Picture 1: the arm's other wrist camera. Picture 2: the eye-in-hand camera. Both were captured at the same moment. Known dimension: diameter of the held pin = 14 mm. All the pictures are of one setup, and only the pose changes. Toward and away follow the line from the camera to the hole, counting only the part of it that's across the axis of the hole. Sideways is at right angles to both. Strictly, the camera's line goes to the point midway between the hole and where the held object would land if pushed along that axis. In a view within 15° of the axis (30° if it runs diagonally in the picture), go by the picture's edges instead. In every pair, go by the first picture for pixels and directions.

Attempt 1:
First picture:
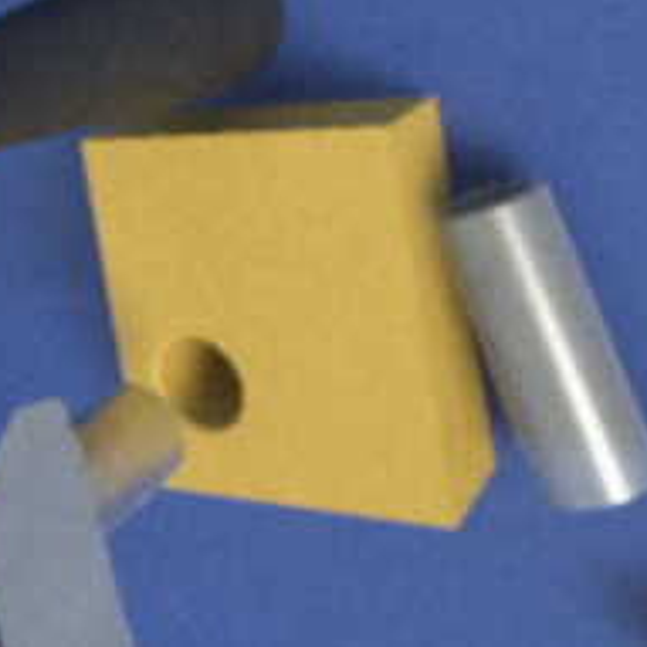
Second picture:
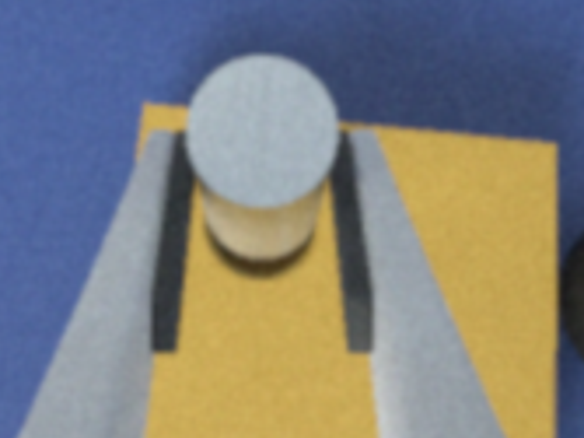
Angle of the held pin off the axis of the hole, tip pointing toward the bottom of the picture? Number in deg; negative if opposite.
0.0

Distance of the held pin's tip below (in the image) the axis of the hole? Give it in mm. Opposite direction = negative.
0

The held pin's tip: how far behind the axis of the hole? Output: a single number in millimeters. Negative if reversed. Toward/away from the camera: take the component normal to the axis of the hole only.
0

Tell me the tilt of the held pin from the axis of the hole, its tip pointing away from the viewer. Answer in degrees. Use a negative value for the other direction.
0.0

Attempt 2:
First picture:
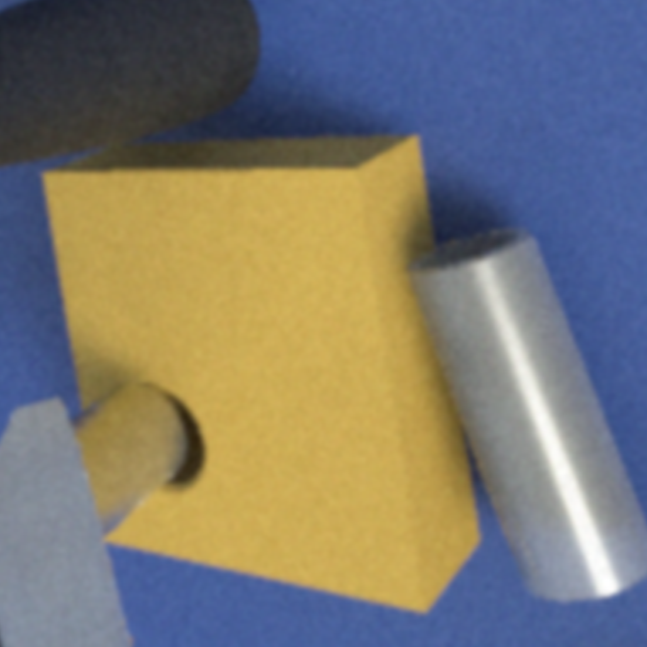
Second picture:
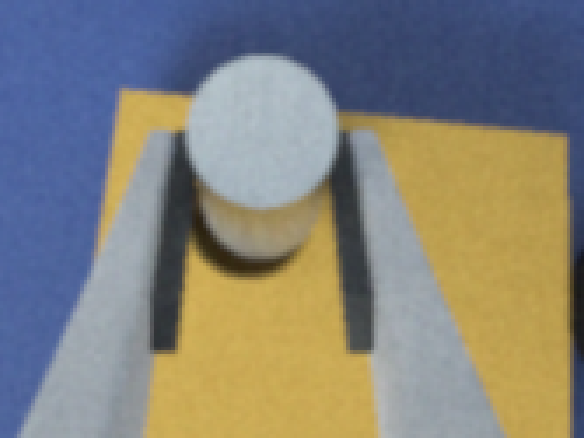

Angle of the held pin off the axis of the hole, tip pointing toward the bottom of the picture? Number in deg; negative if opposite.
-3.0

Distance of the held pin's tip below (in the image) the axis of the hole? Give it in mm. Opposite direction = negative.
-2

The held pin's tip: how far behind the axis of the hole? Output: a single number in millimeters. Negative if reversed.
+1

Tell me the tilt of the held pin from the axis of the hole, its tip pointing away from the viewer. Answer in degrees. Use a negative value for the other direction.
+2.2

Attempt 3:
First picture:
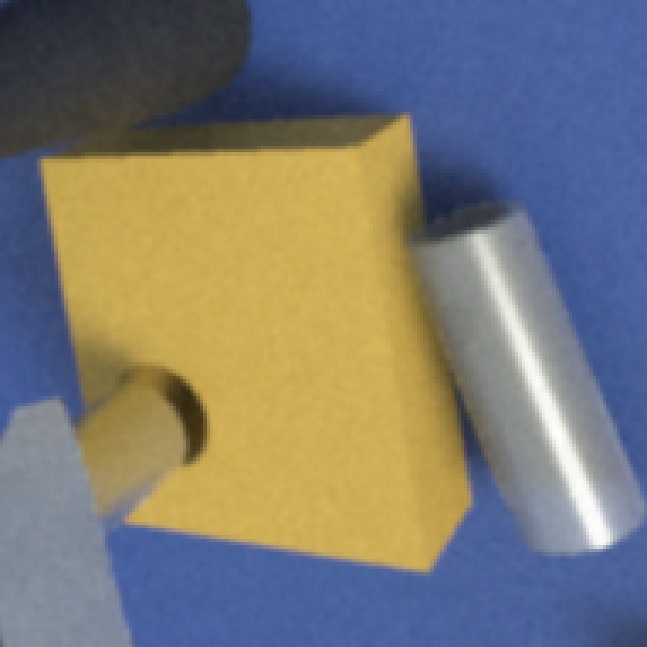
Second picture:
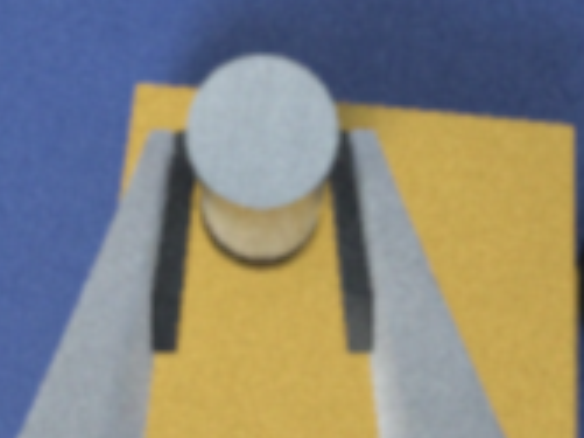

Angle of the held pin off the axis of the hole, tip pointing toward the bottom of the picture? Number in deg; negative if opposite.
0.0

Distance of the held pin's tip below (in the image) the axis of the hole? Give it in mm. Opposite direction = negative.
0

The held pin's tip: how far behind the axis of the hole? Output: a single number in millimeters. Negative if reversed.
0

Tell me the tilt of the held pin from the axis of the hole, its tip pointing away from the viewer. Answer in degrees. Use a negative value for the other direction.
0.0

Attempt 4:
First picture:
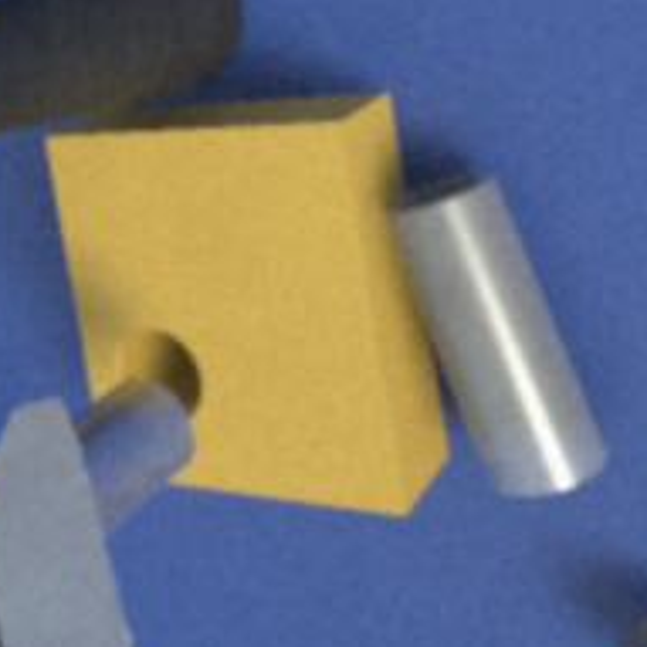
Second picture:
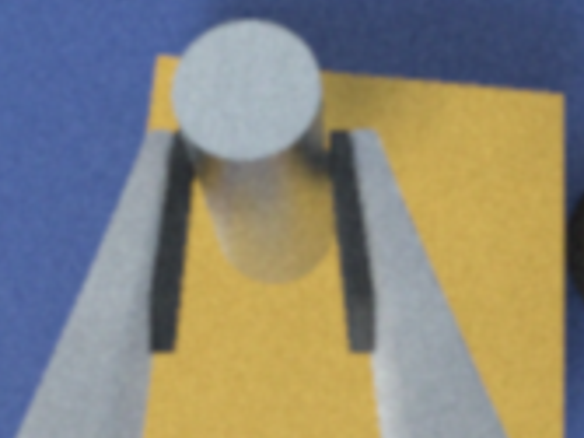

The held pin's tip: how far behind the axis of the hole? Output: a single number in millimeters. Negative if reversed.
-8

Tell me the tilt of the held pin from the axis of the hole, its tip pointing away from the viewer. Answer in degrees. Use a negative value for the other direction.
-12.0

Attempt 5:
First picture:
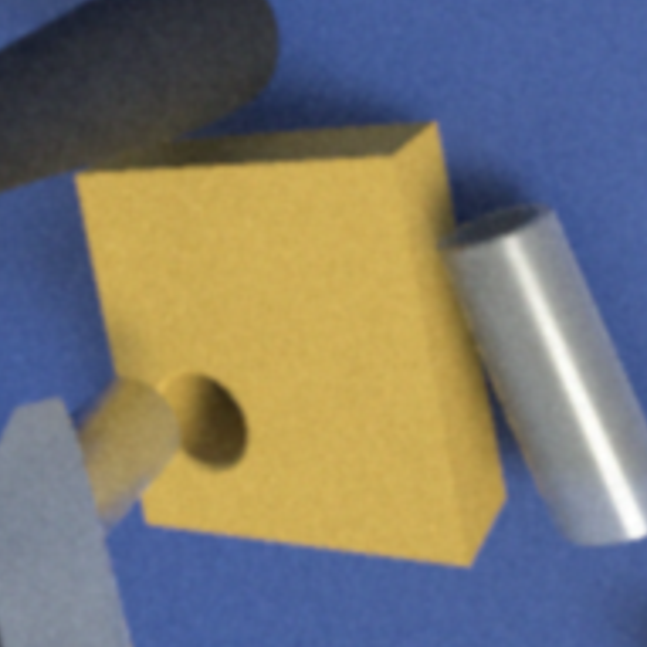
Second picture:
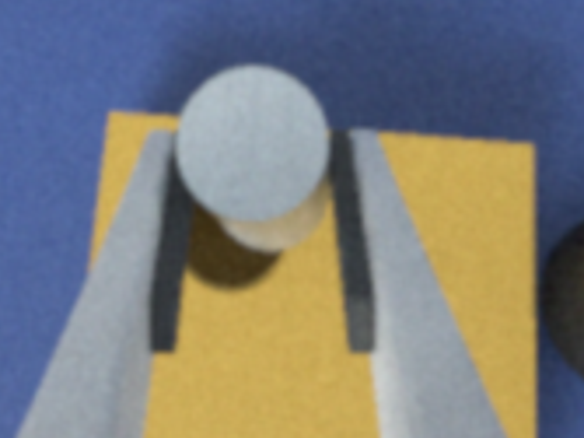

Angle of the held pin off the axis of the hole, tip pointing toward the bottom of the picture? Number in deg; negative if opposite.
-3.1

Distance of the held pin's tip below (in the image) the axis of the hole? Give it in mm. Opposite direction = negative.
-6

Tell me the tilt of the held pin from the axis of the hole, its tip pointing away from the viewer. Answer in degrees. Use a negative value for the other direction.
+0.7
